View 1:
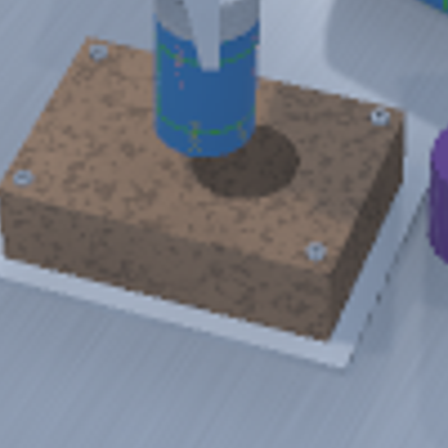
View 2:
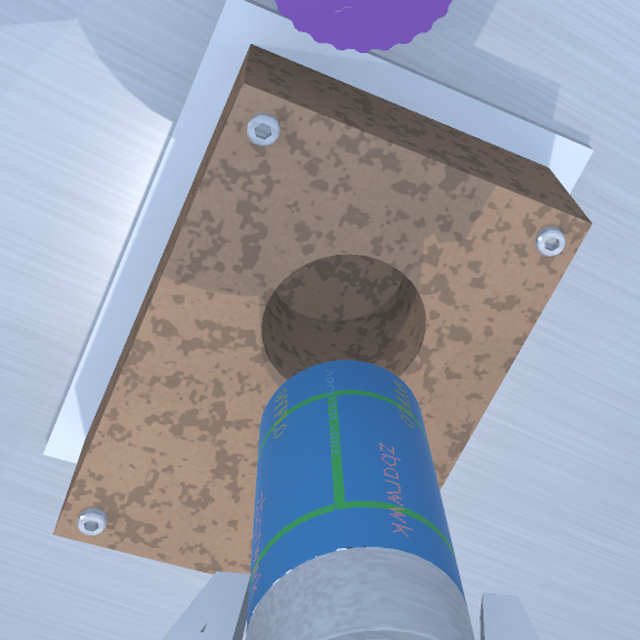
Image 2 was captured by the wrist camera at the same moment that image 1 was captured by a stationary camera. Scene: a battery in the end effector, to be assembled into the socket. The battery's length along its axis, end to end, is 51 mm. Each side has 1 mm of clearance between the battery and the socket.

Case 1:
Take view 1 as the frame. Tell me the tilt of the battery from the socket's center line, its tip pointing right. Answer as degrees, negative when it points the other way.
-3
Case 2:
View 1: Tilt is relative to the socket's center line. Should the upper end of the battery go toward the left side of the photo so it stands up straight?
Yes
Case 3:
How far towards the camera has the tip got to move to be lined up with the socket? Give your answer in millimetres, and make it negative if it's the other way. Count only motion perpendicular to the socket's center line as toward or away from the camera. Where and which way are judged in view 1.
0.8
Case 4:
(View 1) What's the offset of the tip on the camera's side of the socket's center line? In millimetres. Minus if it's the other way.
-0.8
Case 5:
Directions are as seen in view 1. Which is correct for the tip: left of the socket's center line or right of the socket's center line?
left
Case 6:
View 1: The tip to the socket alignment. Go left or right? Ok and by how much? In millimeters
right, 10.4 mm
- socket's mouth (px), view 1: (245, 161)
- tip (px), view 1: (204, 123)
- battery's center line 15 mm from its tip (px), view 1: (205, 80)
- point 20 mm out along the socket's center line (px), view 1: (244, 105)
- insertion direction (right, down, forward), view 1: [0.07, 0.67, 0.74]
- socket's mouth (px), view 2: (344, 328)
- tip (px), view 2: (341, 430)
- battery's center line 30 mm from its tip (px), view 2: (354, 577)
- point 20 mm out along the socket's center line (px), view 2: (352, 401)
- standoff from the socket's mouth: 13.3 mm
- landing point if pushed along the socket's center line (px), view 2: (337, 380)
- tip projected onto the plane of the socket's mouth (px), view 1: (205, 160)
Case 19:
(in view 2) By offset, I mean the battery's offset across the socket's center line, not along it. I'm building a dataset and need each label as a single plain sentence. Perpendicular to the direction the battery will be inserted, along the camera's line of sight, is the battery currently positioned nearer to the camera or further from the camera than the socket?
It is positioned further from the camera.
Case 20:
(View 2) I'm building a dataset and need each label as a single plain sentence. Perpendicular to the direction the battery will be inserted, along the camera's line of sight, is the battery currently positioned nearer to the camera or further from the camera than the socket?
It is positioned further from the camera.
